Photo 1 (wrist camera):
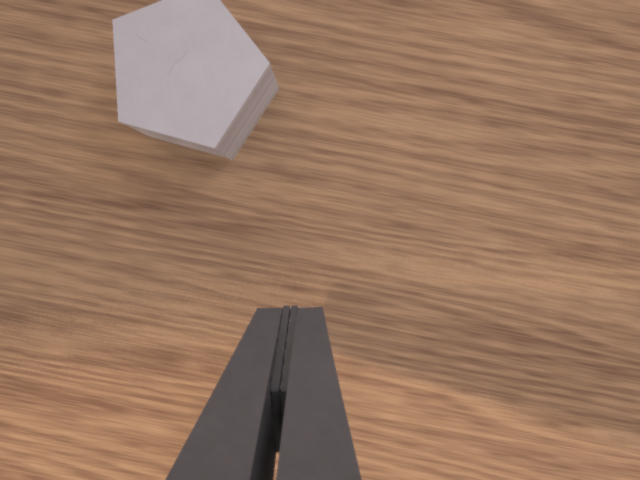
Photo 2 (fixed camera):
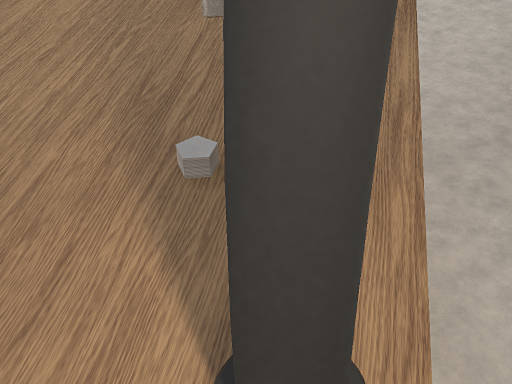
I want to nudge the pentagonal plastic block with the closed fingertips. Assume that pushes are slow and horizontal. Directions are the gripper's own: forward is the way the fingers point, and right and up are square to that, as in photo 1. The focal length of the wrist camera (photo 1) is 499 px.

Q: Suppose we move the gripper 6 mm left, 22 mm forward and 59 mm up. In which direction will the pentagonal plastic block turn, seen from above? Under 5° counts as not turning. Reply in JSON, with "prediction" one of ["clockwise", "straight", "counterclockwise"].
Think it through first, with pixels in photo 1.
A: The push goes from (292, 332) to (263, 80).
In photo 1, it goes mostly up.
The center of mass is at (196, 80). Projected to the push's height, it's at (193, 77).
The push's line passes right of the center of mass.
Pushing up, right of the center of mass, turns it counterclockwise.
Answer: {"prediction": "counterclockwise"}
